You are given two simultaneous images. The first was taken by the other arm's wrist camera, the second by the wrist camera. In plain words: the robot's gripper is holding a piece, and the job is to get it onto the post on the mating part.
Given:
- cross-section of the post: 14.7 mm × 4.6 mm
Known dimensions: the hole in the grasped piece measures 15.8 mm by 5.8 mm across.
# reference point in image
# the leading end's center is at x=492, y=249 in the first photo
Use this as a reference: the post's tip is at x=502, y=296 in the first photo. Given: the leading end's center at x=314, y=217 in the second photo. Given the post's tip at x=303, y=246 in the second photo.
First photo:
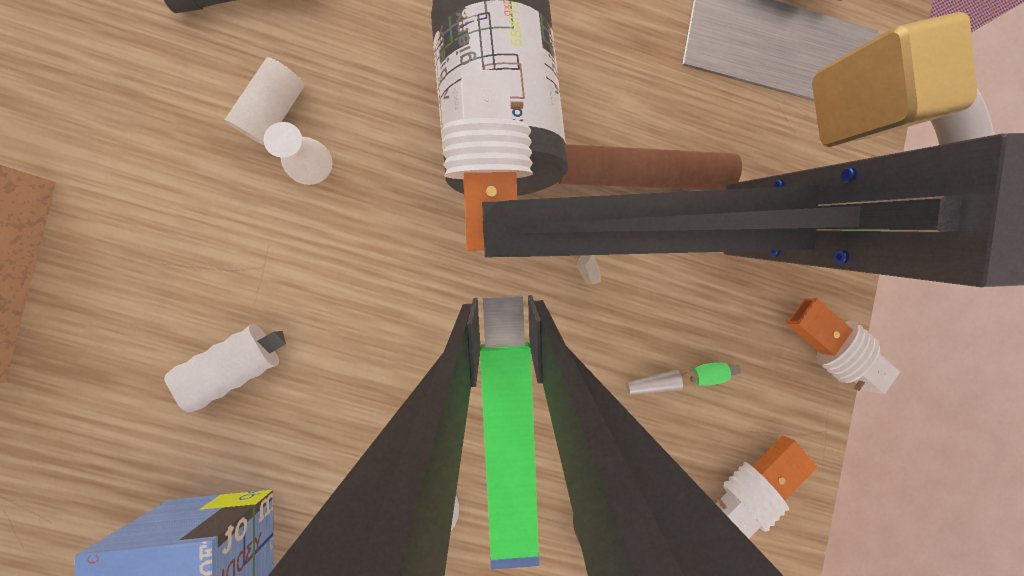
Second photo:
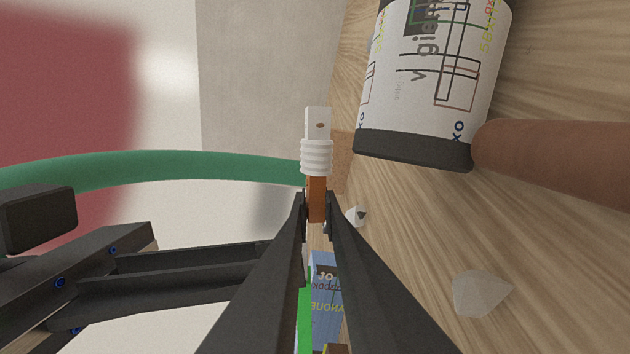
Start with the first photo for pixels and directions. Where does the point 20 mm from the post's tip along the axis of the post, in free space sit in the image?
x=500, y=242
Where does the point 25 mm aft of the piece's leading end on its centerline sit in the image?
x=489, y=183
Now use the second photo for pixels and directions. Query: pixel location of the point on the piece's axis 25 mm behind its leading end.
x=315, y=176
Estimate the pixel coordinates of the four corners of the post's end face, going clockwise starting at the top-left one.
x=299, y=240, x=307, y=240, x=306, y=252, x=298, y=252
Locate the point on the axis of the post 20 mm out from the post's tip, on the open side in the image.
x=302, y=214
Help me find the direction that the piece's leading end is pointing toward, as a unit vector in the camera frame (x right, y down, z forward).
[-0.03, 0.98, 0.18]
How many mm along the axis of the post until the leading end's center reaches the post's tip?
17 mm
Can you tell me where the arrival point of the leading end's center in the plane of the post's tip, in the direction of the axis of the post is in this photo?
x=314, y=243
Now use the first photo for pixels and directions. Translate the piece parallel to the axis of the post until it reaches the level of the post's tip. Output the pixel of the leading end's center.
x=495, y=294
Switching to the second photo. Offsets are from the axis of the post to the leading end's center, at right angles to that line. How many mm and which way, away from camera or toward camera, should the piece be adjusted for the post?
3 mm toward the camera.
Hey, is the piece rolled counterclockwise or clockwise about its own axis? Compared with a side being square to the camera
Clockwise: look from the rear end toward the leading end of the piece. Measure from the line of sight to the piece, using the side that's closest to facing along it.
counterclockwise
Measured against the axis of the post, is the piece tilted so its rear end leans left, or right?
right
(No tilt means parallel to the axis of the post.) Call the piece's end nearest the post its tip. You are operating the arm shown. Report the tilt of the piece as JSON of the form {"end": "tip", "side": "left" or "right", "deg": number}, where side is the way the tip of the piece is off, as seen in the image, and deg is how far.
{"end": "tip", "side": "left", "deg": 2}
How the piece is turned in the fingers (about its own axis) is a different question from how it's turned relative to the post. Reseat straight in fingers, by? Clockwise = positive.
+7°
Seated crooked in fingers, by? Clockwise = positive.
-7°
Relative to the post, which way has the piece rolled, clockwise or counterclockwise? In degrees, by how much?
counterclockwise, 7°
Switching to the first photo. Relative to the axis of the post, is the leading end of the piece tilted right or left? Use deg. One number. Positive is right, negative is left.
0
